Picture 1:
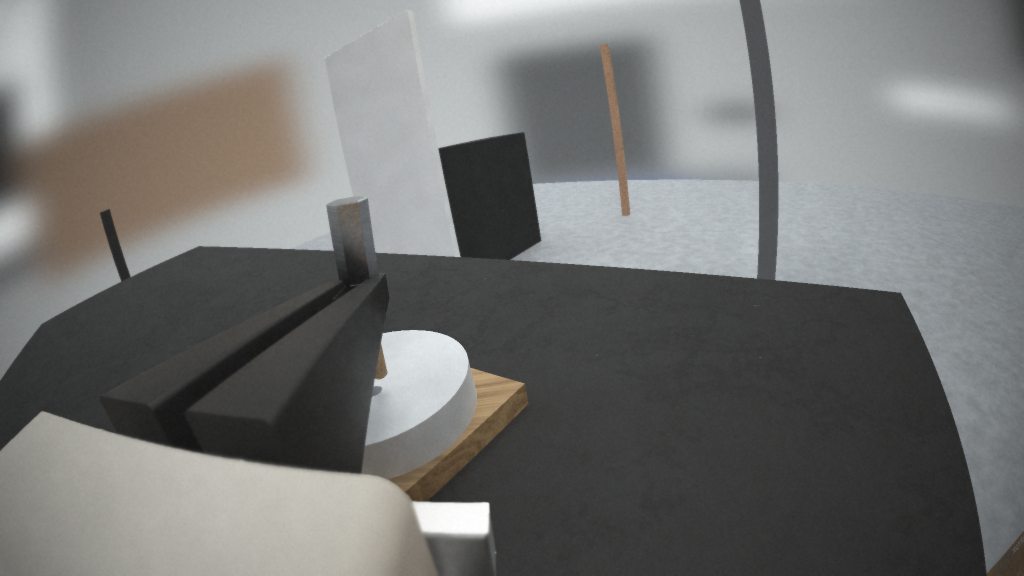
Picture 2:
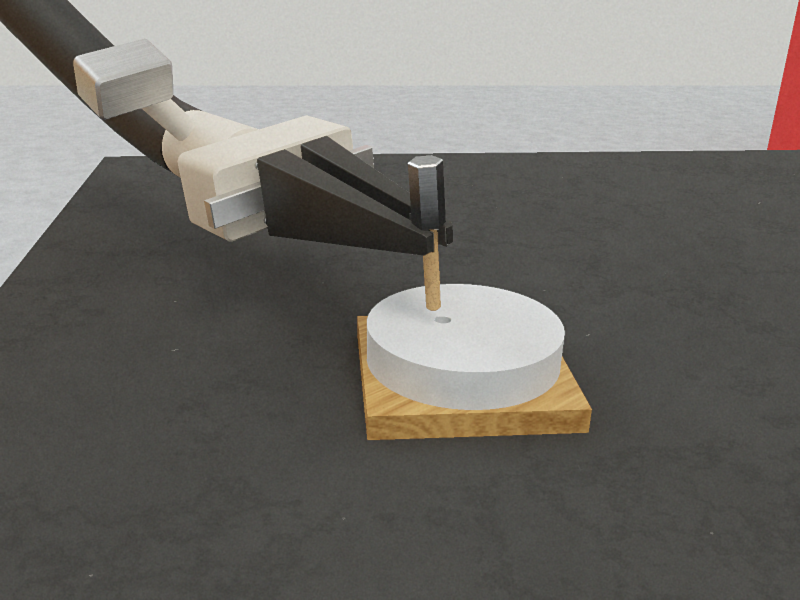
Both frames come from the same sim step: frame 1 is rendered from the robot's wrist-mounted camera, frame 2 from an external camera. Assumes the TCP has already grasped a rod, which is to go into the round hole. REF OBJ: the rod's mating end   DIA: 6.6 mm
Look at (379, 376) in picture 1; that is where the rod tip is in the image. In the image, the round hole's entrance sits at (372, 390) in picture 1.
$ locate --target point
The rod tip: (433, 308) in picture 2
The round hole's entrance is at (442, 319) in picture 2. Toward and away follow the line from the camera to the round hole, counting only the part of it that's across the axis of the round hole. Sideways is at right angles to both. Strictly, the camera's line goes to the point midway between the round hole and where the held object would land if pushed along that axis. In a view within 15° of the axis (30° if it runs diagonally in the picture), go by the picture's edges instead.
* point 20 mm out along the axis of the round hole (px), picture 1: (356, 348)
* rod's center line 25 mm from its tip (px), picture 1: (367, 318)
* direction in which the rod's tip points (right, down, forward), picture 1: [0.05, 0.92, 0.38]
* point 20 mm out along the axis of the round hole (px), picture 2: (444, 278)
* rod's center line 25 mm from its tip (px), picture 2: (430, 257)
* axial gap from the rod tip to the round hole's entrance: 6.9 mm
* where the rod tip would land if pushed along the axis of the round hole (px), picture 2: (433, 322)
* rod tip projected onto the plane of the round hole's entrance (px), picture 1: (385, 390)
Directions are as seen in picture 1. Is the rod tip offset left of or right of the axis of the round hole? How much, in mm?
4.7 mm right
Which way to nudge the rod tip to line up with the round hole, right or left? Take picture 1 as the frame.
left
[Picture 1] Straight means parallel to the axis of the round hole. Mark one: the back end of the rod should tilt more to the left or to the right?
left
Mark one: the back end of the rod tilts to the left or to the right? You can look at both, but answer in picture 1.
right
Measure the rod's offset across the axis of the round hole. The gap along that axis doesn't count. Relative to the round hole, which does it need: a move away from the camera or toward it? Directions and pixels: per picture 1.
away
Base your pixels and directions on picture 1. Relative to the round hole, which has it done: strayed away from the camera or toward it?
toward
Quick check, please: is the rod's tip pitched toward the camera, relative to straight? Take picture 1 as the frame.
No
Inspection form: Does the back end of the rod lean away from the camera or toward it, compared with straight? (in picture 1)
The back end leans 3° toward the camera.
